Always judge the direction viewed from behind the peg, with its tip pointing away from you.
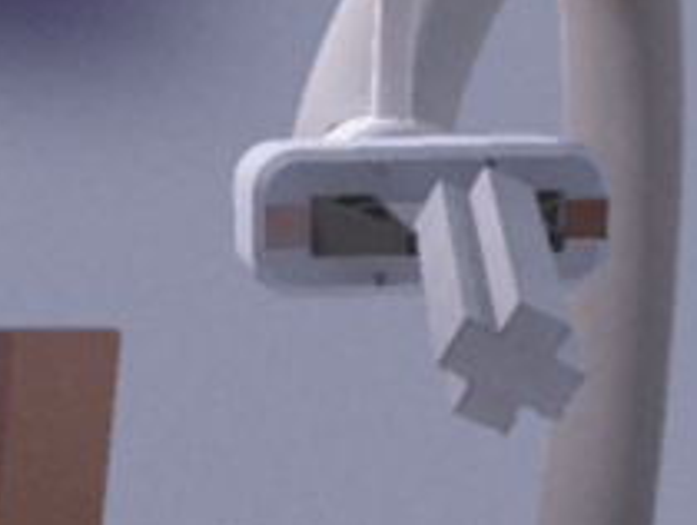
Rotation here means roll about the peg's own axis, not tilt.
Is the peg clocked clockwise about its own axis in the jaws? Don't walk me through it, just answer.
No
